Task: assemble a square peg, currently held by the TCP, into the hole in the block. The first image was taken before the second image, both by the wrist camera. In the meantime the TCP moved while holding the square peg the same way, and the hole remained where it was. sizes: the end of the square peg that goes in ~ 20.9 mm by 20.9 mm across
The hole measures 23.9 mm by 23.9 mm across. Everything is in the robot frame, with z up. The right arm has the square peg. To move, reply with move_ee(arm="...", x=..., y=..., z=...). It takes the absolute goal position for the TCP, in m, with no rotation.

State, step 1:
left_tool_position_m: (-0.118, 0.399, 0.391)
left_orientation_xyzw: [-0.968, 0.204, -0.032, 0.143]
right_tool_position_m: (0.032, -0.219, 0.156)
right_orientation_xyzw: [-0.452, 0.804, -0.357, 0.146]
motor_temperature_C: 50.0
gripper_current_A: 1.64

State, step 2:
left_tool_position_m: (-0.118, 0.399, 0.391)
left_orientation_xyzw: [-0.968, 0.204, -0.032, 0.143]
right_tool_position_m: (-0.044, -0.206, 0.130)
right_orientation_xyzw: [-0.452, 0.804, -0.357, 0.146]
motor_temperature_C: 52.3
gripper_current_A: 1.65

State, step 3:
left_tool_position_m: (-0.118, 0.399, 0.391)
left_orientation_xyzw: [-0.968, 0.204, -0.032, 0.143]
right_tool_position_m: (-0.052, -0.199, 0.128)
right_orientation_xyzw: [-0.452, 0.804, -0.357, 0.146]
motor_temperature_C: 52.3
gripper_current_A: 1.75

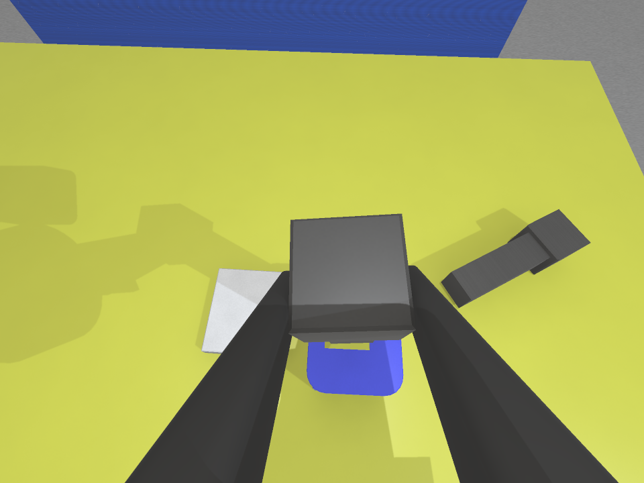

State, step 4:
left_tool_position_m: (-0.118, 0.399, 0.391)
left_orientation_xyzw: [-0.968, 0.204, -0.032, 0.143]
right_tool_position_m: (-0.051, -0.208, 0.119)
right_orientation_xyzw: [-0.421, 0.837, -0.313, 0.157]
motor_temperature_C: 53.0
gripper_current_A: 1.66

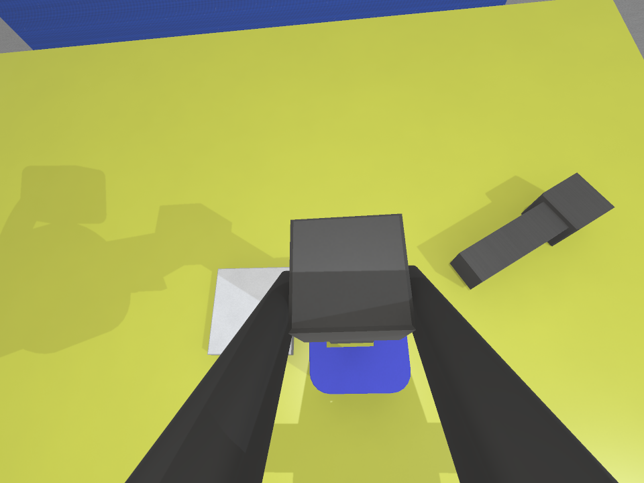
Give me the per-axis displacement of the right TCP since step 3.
(0.001, -0.009, -0.009)

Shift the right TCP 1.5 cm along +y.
move_ee(arm="right", x=-0.051, y=-0.193, z=0.119)
